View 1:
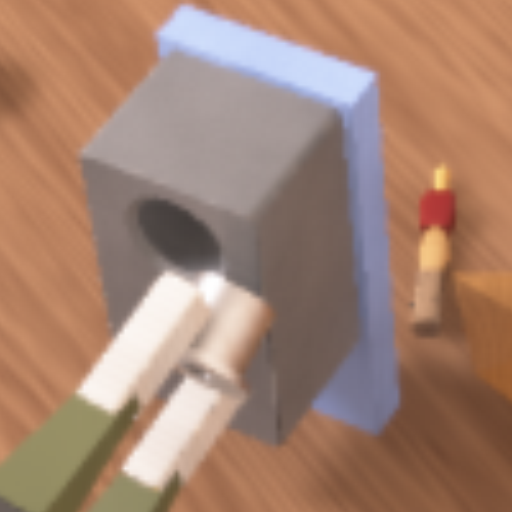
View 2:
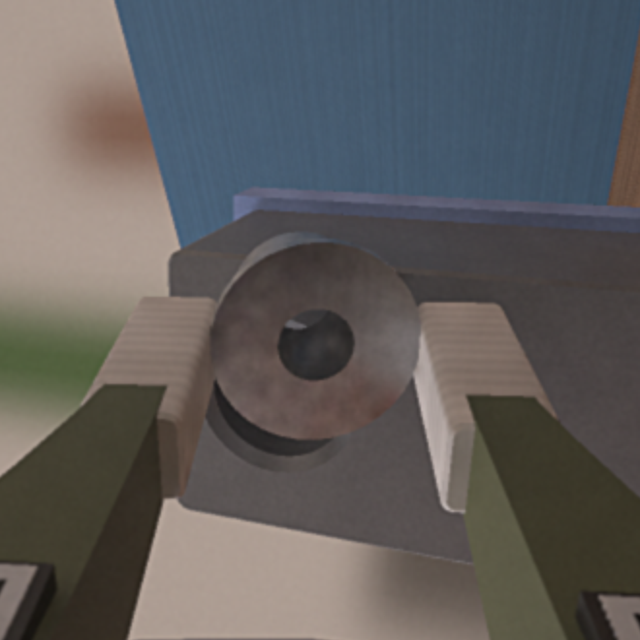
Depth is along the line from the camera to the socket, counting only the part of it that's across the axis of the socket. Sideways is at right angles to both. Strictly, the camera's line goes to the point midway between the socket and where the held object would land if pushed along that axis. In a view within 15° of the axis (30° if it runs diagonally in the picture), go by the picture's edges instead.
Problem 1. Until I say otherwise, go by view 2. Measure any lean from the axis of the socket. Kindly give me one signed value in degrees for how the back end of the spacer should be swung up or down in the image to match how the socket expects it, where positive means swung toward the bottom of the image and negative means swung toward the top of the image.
-2°
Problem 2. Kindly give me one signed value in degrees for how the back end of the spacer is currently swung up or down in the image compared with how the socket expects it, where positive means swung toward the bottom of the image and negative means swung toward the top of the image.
+2°
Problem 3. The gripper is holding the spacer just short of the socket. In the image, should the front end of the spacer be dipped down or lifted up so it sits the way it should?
down
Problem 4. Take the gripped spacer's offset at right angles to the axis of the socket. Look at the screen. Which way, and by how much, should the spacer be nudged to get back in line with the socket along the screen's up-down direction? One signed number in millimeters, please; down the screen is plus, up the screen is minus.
+18.1 mm
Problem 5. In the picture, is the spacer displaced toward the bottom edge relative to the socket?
No
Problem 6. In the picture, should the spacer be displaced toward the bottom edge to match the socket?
Yes
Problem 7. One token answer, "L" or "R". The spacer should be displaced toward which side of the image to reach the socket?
L
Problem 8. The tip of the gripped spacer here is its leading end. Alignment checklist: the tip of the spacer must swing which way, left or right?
right
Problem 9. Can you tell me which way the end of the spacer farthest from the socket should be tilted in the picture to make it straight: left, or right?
Left
